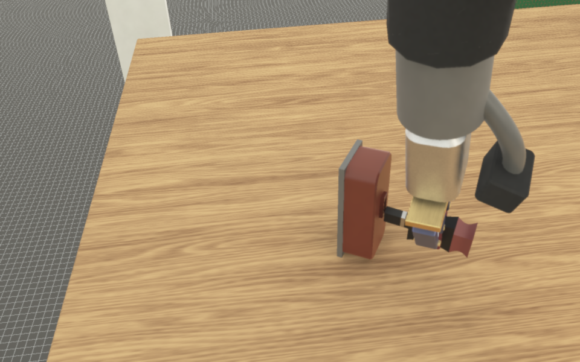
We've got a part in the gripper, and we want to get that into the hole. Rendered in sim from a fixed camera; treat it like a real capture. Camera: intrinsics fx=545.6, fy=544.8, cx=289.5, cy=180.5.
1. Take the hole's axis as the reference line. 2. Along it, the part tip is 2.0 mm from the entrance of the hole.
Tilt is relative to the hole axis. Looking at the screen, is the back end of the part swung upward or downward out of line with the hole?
downward
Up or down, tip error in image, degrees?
Up 3°
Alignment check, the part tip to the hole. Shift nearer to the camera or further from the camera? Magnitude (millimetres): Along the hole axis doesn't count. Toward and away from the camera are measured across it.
Can't tell exactly from this view: somewhere between 6.0 mm nearer and 14.0 mm further. I'd look again from closer, or from another side.
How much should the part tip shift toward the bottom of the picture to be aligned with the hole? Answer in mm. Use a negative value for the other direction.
-7.4
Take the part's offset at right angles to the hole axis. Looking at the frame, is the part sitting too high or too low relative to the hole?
Too low
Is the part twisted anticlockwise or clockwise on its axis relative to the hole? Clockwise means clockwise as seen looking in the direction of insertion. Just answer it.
Anticlockwise
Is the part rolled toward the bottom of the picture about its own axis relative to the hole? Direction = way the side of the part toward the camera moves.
Yes
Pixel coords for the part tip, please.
(384, 214)
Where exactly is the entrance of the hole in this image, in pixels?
(385, 205)
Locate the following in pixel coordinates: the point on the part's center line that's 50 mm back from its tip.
(445, 232)
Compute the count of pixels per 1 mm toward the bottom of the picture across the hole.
1.2
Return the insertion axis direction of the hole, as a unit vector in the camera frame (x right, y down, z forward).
[-0.91, -0.22, 0.35]
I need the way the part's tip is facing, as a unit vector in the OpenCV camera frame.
[-0.91, -0.27, 0.31]
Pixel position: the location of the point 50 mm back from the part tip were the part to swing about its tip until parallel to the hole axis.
(445, 229)
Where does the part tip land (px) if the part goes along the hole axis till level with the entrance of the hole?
(382, 213)
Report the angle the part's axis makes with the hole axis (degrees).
3°
